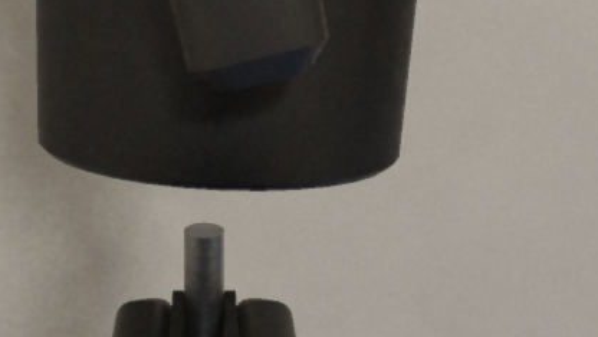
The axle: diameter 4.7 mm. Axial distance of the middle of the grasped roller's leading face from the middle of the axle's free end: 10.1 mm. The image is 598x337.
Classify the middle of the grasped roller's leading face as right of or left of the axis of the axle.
Right
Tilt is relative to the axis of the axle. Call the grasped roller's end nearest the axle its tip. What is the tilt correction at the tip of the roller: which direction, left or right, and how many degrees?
Right, 2°
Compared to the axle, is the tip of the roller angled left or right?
Left.
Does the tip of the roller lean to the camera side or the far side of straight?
It leans to the camera side, by 2°.
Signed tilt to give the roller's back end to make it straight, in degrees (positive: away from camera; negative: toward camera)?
-2°
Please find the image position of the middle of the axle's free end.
[204, 230]
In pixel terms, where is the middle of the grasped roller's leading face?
[217, 144]
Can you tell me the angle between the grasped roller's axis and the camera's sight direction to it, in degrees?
78°
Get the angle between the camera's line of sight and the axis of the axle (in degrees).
68°
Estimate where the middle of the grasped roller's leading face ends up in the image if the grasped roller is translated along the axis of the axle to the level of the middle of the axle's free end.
[216, 229]
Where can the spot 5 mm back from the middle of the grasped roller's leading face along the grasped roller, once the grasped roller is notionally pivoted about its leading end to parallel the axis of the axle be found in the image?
[217, 99]
